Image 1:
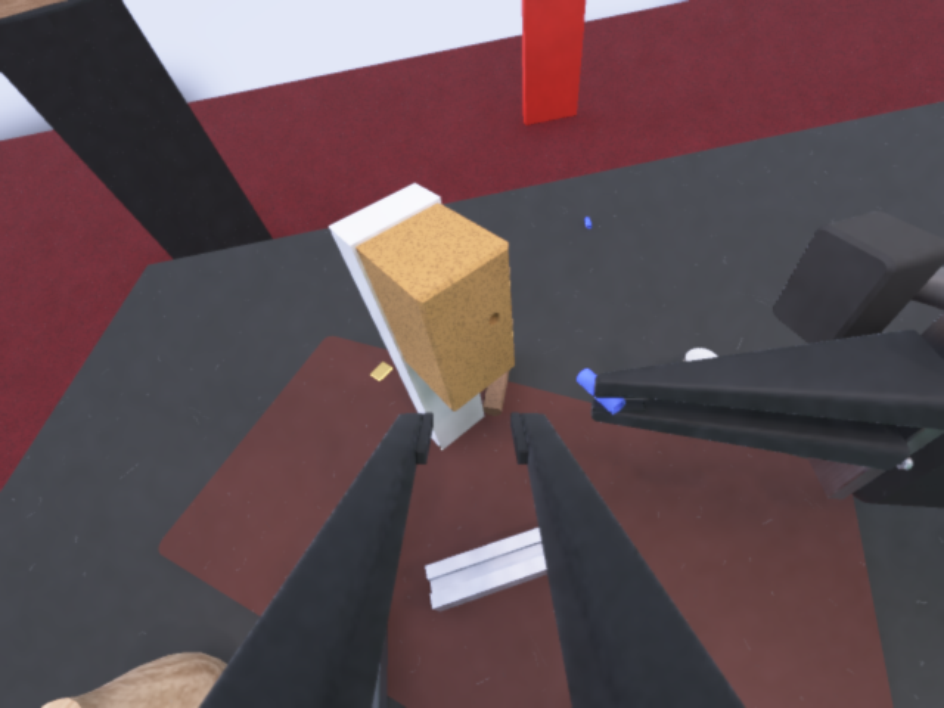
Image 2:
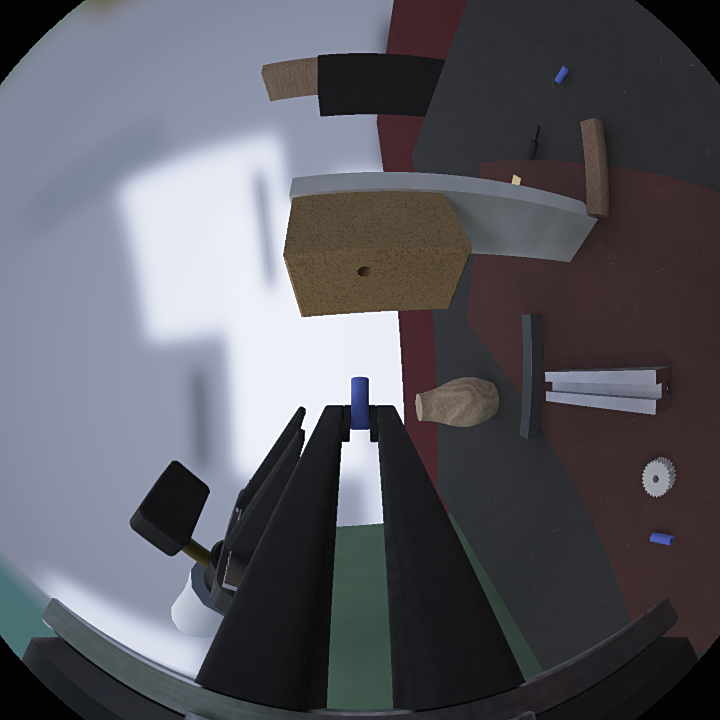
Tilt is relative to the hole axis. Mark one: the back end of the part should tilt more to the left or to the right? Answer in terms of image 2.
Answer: right
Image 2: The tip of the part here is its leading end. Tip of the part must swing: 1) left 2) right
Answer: 1
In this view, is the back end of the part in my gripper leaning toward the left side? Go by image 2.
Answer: Yes
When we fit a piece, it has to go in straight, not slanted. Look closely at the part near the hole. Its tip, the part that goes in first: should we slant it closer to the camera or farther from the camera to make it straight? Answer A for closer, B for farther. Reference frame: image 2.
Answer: B
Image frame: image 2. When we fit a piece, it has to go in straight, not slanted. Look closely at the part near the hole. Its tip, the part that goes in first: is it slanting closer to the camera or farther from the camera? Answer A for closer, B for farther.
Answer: A
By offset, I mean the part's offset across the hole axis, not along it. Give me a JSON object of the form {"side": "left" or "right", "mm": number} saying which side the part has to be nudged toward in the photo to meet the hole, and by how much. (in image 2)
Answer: {"side": "right", "mm": 6.1}
